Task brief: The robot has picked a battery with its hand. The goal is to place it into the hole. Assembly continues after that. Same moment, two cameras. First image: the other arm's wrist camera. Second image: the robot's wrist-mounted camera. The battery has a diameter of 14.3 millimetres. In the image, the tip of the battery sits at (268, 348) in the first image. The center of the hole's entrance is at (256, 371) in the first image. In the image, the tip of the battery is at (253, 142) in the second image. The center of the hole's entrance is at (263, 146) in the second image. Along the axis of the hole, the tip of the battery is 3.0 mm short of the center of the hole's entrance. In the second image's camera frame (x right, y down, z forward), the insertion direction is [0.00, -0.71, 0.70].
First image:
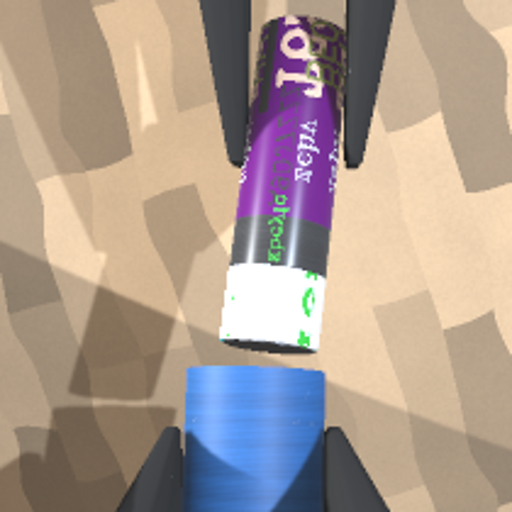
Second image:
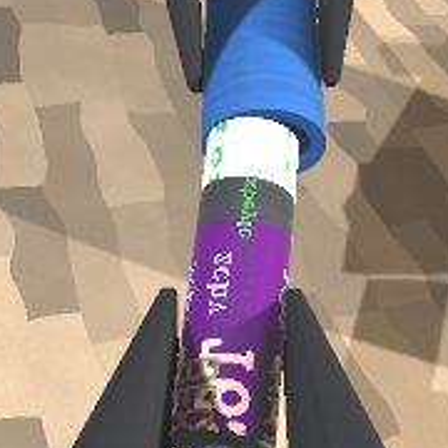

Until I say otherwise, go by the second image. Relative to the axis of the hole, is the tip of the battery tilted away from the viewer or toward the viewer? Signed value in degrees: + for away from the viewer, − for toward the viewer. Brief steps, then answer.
If it were straight, the battery would be seen about 55° from end-on
It's seen about 56° from end-on
Its rear end leans 56 - 55 = 1° away from the viewer, so its tip points toward the viewer
Final answer: -1
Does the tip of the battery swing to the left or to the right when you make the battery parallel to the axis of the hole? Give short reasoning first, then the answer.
Tip at (253, 142)
30 mm back along its center line: (235, 315)
If it were straight, that would be at (254, 314)
The difference has a component of 19.7 px to the left
At about 7.12 px/mm, that's 19.7 / 7.12 = 2.8 mm
Its rear end leans asin(2.8 / 30) = 5° that way, so its tip points to the right
Final answer: left
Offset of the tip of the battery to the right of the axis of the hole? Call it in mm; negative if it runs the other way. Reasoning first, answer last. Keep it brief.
Tip at (253, 142), hole at (263, 146)
Gap along the axis ≈ 3.0 mm
Pushed straight in, it lands at (253, 126)
Its miss has a component of 10.4 px to the left
Scale that way ≈ 6.15 px/mm
Offset = 10.4 / 6.15 = 1.7 mm
Final answer: -1.7
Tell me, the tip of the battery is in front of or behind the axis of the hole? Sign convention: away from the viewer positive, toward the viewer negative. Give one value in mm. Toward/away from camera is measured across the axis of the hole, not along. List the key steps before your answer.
The second image: tip at (253, 142), hole at (263, 146)
The first image: tip at (268, 348), hole at (256, 371)
Let g be the gap along the axis, d the offset away from the second image's camera, and s the offset to the right in the second image
s ≈ -1.7 mm
In the second image it looks -0.8 mm out along the axis: 0.82 g + 0.57 d = -0.8
In the first image it looks 3.4 mm out along the axis: 1.0 g - 0.07 d = 3.4
Solving: g = 3.0 mm, d = -5.7 mm
Final answer: -5.7
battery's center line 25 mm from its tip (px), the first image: (288, 183)
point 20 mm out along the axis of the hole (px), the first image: (260, 241)
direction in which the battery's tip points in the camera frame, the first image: [-0.12, 0.93, -0.33]
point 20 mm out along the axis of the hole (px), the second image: (265, 253)
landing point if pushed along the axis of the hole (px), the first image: (267, 369)
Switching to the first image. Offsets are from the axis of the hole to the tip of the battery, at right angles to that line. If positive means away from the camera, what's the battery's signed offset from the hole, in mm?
-5.7 mm
